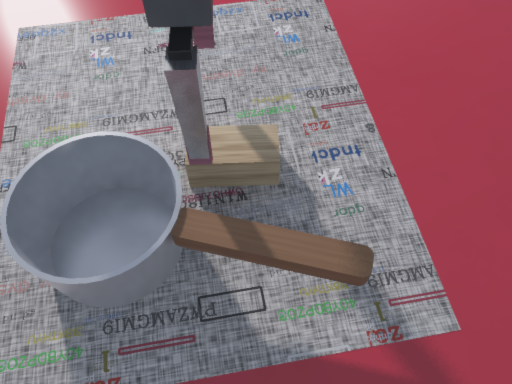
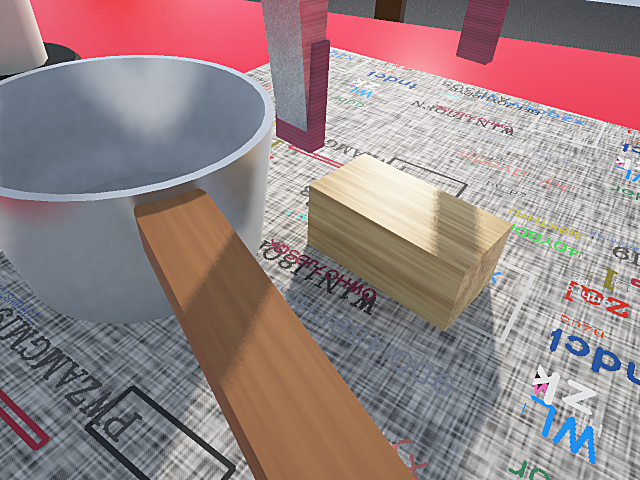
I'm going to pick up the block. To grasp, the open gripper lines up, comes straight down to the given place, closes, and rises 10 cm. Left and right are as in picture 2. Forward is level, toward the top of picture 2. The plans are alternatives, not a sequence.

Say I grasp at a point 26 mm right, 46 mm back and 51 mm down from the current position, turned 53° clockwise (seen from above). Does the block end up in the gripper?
No

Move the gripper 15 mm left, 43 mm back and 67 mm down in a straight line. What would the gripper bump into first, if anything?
The pan

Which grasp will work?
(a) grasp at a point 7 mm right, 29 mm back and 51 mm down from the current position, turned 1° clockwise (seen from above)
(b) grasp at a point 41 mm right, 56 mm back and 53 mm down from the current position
(a)

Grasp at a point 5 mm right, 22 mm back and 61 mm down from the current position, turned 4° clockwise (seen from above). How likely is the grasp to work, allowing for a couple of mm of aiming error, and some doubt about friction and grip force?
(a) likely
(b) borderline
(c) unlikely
a

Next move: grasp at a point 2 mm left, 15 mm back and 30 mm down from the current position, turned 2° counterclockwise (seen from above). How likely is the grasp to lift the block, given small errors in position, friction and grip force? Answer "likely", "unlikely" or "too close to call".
unlikely

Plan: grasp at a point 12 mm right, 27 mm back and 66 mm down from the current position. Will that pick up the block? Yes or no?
Yes

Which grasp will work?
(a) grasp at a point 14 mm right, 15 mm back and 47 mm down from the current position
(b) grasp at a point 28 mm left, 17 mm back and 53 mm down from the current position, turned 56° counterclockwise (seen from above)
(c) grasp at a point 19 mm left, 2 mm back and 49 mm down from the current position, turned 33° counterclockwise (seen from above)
(a)

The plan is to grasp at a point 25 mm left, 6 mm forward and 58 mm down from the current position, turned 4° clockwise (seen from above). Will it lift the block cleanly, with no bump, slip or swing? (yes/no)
no

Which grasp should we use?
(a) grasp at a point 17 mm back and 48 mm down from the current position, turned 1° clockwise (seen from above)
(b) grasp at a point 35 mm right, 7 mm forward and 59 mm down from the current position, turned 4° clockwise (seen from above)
(a)
